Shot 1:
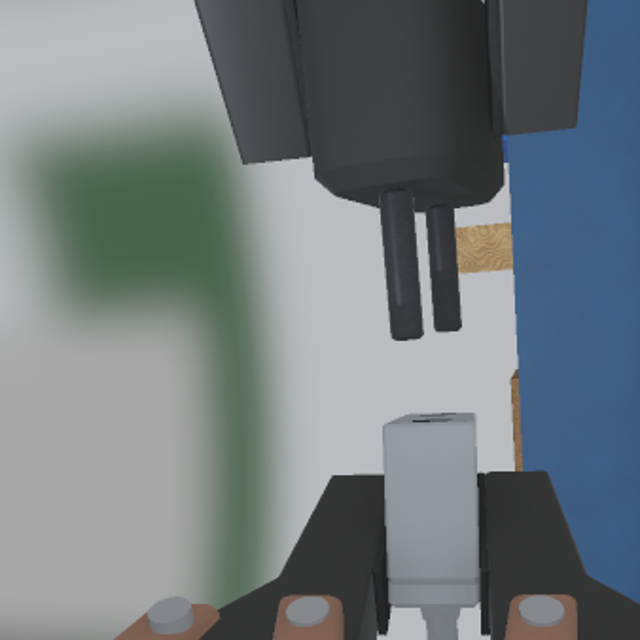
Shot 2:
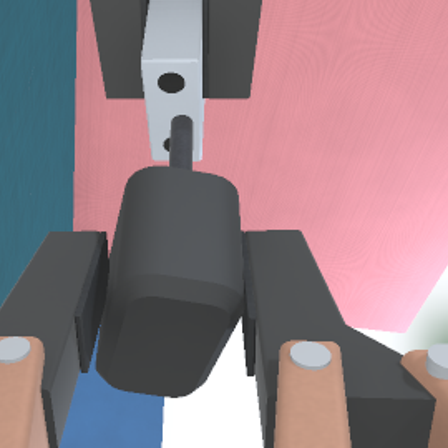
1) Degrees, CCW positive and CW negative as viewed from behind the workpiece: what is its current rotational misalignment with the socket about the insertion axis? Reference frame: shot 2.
-14.7°
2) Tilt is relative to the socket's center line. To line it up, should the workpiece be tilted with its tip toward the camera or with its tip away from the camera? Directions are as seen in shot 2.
Tilt it 6.5° with its tip toward the camera.
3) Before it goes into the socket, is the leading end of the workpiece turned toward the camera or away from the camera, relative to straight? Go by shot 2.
away
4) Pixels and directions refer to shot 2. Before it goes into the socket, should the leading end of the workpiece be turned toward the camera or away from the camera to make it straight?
toward
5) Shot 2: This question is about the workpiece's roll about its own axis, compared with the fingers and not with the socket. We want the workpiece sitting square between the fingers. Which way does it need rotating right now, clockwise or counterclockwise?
It needs rotating counterclockwise, by 14.7°.
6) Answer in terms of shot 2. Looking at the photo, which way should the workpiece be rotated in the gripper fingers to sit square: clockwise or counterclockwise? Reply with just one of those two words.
counterclockwise
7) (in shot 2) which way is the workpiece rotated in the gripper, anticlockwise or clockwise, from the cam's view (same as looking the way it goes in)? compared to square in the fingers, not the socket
clockwise
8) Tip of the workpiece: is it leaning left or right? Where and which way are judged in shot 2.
Left.
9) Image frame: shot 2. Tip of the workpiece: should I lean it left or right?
Right.
